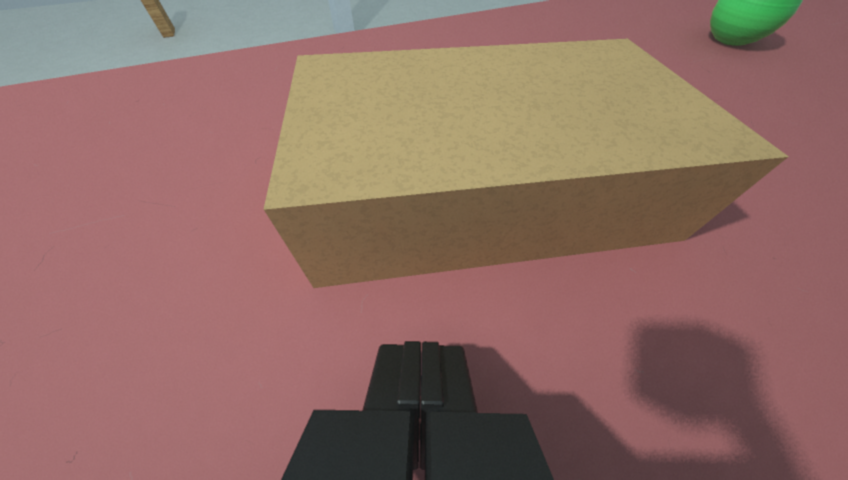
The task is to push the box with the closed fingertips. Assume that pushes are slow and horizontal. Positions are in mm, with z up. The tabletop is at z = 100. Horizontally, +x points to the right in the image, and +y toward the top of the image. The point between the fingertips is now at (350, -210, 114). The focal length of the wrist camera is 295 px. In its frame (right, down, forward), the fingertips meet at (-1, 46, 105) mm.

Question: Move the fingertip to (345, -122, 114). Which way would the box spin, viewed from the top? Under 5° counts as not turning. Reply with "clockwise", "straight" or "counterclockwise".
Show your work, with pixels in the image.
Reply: The push goes from (421, 368) to (411, 191).
In the image, it goes mostly up.
The center of mass is at (490, 147). Projected to the push's height, it's at (485, 167).
The push's line passes left of the center of mass.
Pushing up, left of the center of mass, turns it clockwise.
Answer: clockwise
